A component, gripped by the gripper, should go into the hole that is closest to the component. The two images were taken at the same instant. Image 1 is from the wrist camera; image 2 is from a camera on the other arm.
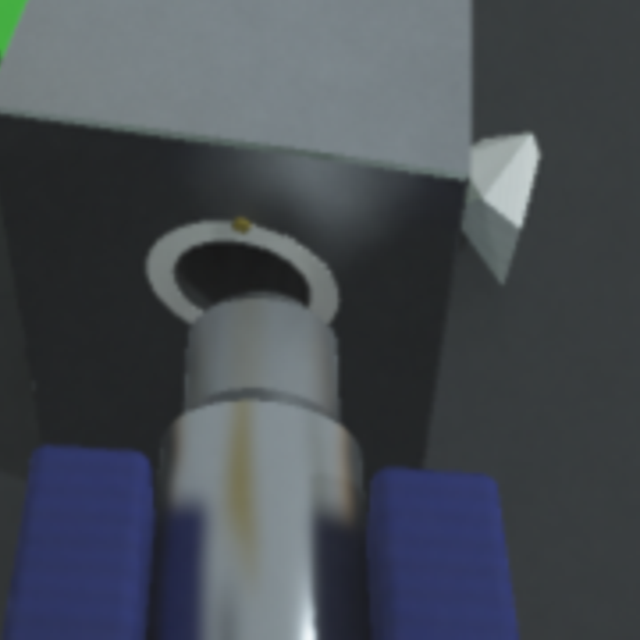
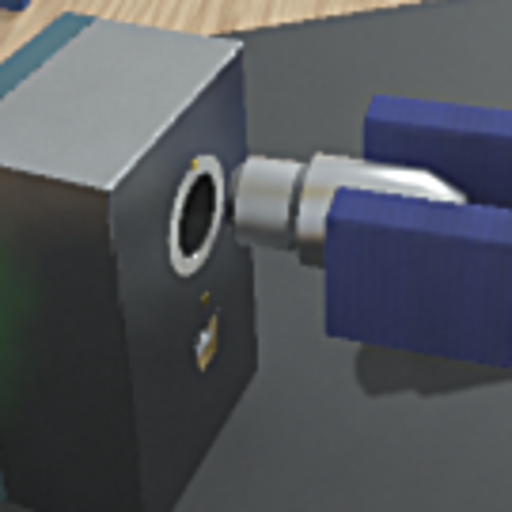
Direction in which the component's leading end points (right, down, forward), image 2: [-0.96, -0.11, 0.27]
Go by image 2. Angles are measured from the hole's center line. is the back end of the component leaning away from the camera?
yes
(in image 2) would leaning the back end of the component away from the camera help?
no
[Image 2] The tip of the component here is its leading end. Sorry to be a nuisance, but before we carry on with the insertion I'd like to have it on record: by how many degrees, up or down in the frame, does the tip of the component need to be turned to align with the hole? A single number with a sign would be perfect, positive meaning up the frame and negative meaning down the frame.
+4°
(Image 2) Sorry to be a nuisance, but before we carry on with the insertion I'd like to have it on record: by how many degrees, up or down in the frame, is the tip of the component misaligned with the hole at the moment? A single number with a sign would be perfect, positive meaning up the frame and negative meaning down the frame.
-4°
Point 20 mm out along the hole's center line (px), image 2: [301, 239]
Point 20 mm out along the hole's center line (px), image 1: [210, 462]
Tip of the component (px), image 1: [262, 321]
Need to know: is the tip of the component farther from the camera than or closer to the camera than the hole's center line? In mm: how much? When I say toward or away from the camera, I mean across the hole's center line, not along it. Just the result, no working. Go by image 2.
Farther, 0.6 mm
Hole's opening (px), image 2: [197, 215]
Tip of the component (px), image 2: [234, 198]
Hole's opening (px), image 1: [241, 284]
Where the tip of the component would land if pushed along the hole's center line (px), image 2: [204, 191]
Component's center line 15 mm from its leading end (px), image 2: [316, 210]
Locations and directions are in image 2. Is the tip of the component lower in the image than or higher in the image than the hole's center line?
Higher
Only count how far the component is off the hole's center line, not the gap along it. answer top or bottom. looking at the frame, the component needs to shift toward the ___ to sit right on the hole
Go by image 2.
bottom
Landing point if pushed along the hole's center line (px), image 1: [269, 272]
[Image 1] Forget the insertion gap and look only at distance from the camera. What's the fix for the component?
Move it away from the camera.
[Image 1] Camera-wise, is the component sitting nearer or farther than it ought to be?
nearer
